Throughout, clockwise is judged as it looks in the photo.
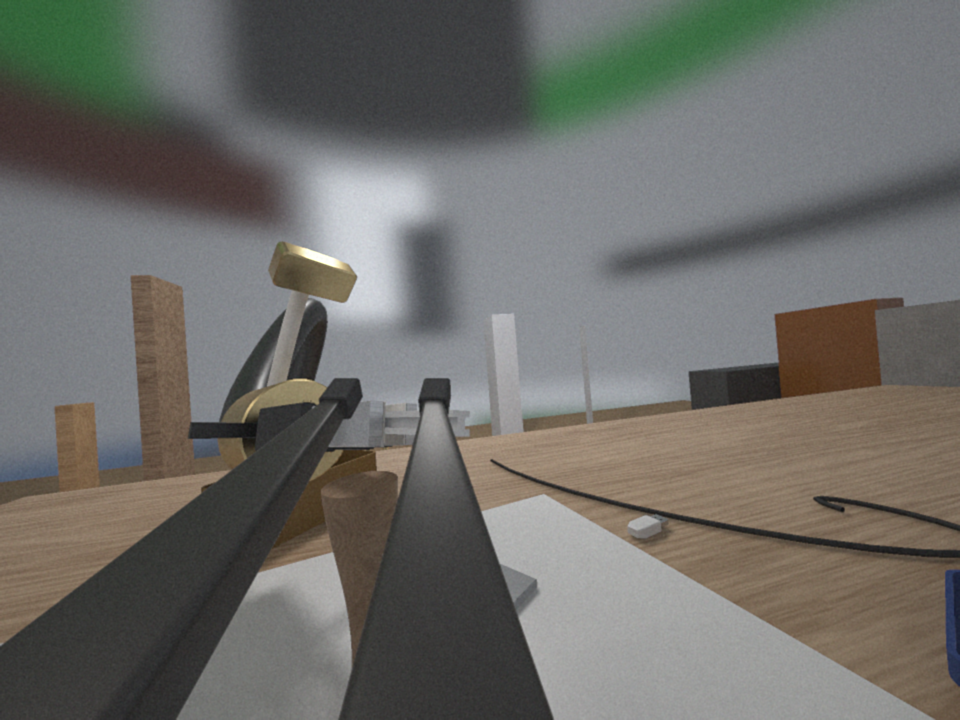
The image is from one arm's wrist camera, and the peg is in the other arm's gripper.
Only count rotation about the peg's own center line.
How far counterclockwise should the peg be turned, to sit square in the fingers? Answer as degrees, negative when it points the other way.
0

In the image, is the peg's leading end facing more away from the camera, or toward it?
toward

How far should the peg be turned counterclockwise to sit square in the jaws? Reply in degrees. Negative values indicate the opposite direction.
0
